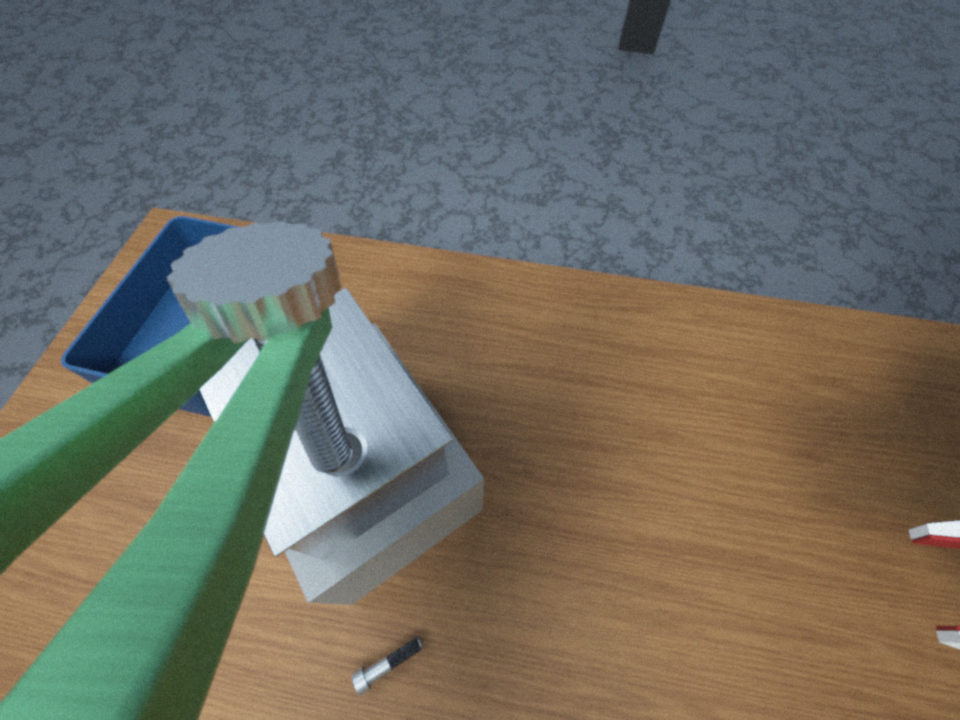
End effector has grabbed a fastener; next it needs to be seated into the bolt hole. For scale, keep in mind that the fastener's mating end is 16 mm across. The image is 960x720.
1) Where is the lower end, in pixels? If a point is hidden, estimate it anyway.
(331, 456)

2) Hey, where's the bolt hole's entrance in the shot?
(341, 451)

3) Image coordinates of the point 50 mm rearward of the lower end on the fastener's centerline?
(294, 363)

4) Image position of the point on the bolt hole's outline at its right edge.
(361, 451)

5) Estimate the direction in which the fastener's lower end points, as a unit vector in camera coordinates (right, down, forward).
[0.00, 0.72, 0.69]

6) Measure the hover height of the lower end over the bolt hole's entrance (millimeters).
9.4 mm

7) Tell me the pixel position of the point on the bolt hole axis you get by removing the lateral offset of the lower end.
(334, 443)

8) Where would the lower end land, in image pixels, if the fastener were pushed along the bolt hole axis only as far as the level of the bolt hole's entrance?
(338, 463)

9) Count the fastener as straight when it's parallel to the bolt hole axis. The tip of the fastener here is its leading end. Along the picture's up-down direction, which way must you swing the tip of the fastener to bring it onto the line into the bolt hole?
Upward

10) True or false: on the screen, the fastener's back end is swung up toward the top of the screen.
True

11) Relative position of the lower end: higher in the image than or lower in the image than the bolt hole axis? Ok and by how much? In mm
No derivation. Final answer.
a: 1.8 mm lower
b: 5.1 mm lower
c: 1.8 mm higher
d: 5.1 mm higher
b
